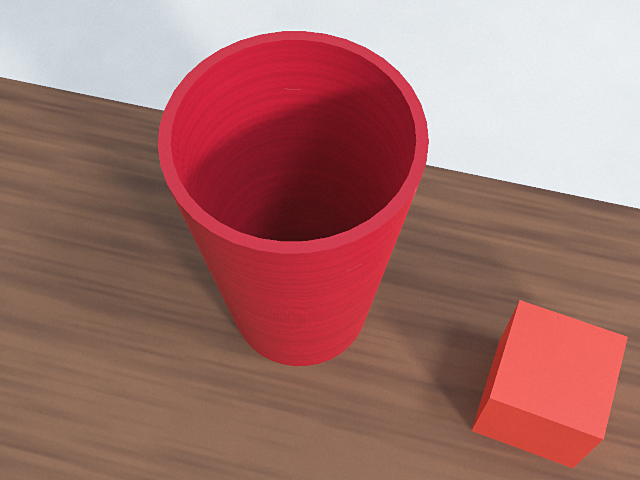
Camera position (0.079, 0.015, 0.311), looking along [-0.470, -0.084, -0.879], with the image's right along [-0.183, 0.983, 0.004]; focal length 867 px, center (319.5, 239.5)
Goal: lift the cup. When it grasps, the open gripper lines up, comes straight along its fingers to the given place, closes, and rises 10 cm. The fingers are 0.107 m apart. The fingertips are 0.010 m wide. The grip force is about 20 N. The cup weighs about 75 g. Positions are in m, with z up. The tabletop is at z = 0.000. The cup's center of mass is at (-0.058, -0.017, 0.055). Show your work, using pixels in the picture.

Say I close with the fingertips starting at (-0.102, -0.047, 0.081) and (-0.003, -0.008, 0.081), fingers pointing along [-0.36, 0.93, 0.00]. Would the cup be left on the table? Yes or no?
Open fingertips: (235, 71) and (289, 366)
Their height above the table: 0.081 m
Way in: clear.
The fingers overlap it by 0.023 m from their tips.
Width at the pads: 0.063 m
Once gripped, the pads press on it about 20° from head-on.
Weight: about 75 g
Center of mass: (297, 235)
The pads can hold that.
Answer: No
